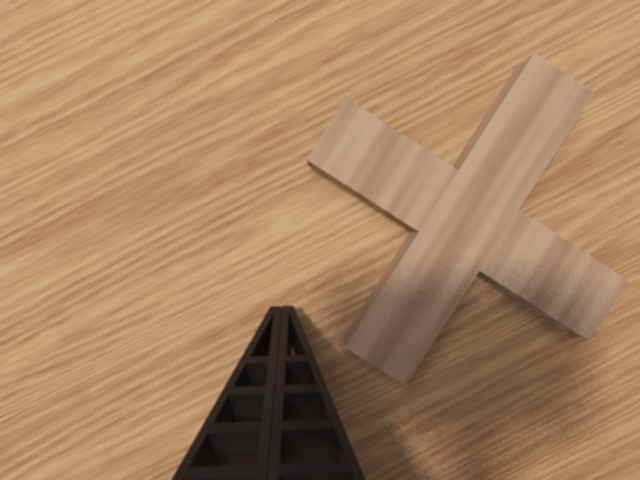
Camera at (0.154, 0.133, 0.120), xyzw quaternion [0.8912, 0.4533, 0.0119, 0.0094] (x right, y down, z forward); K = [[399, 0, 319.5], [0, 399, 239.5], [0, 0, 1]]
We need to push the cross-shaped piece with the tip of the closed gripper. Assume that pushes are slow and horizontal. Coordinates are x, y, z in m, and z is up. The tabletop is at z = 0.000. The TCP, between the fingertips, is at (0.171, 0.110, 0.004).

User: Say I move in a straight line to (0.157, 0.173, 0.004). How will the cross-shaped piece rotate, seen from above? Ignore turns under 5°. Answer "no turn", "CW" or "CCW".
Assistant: CW

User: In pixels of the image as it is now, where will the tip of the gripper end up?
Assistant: (431, 156)

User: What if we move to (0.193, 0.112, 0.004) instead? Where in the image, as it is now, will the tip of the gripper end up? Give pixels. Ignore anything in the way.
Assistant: (332, 377)
